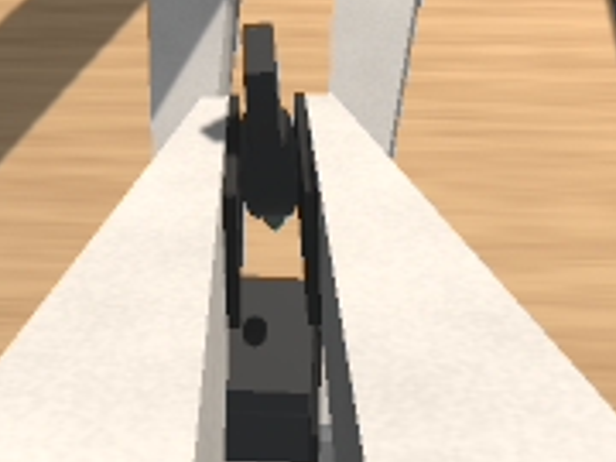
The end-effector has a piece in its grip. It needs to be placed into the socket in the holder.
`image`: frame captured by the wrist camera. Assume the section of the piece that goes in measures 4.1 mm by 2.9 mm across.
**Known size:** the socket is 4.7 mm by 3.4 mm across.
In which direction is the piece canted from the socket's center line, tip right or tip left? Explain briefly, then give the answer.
Tip at x=274, y=223
30 mm back along its center line: x=259, y=64
If it were straight, that would be at x=270, y=73
The difference has a component of 10.8 px left
At about 8.55 px/mm, that's 10.8 / 8.55 = 1.3 mm
Its tail end leans asin(1.3 / 30) = 2° that way, so its tip points right
Final answer: right
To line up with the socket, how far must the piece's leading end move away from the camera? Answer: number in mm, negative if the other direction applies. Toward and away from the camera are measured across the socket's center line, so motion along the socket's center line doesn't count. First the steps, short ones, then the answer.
Tip at x=274, y=223, socket at x=254, y=331
Gap along the axis ≈ 24.9 mm
Pushed straight in, it lands at x=277, y=321
Its miss has a component of 8.6 px farther from the camera
Scale that way ≈ 6.2 px/mm
Offset = 8.6 / 6.2 = 1.4 mm
Final answer: -1.4
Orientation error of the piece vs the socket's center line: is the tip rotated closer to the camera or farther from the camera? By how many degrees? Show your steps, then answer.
Tip at x=274, y=223
30 mm back along its center line: x=259, y=64
If it were straight, that would be at x=270, y=73
The difference has a component of 9.3 px farther from the camera
At about 6.41 px/mm, that's 9.3 / 6.41 = 1.5 mm
Its tail end leans asin(1.5 / 30) = 3° that way, so its tip points closer to the camera
Final answer: closer, 3°
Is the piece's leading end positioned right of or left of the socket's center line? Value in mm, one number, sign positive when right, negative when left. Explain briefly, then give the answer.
Tip at x=274, y=223, socket at x=254, y=331
Gap along the axis ≈ 24.9 mm
Pushed straight in, it lands at x=277, y=321
Its miss has a component of 23.5 px right
Scale that way ≈ 6.78 px/mm
Offset = 23.5 / 6.78 = 3.5 mm
Final answer: 3.5
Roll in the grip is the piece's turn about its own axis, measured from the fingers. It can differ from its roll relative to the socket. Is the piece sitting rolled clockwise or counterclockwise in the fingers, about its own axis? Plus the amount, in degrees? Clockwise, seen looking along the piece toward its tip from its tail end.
Hard to tell from this view: somewhere between 14° clockwise and 18° counterclockwise. A closer look or another angle would help.
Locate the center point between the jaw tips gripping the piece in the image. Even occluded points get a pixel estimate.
x=268, y=146
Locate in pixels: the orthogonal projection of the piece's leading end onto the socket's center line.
x=249, y=233
